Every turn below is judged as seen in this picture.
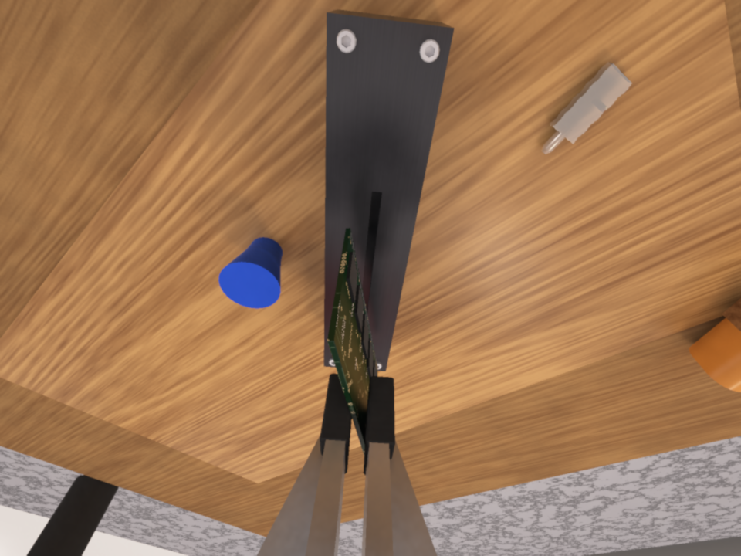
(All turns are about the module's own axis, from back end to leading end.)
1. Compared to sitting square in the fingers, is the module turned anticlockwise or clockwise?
Anticlockwise
